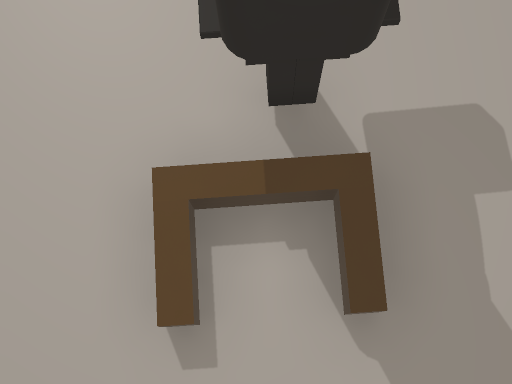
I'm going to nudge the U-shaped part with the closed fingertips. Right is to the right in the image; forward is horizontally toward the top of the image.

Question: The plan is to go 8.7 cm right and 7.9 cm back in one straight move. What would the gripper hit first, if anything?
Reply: The U-shaped part
